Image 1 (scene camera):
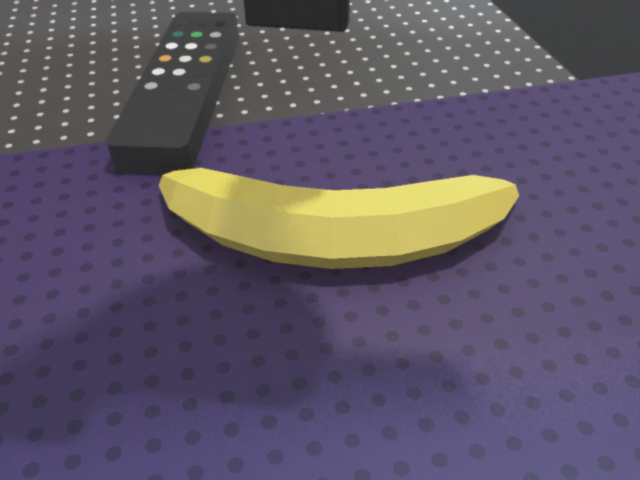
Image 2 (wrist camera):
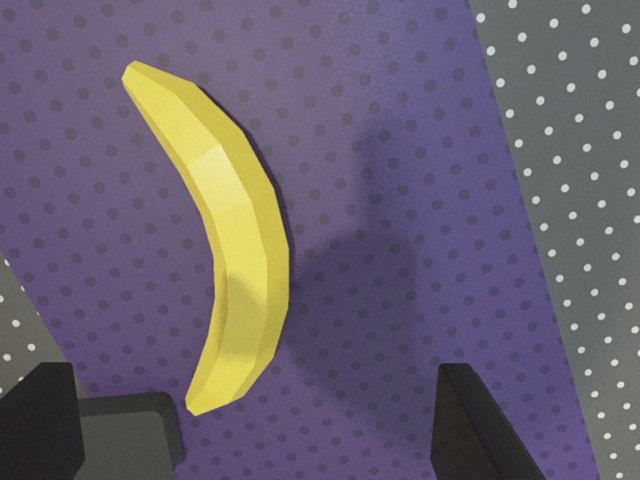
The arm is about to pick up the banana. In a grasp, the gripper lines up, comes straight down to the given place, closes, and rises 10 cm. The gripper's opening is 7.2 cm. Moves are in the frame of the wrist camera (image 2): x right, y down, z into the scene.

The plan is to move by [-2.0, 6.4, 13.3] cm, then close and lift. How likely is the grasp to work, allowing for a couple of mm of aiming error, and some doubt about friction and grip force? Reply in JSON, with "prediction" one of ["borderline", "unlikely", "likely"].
{"prediction": "unlikely"}

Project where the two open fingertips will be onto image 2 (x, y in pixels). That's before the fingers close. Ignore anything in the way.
[181, 441] and [327, 441]

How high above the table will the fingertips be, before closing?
1.7 cm
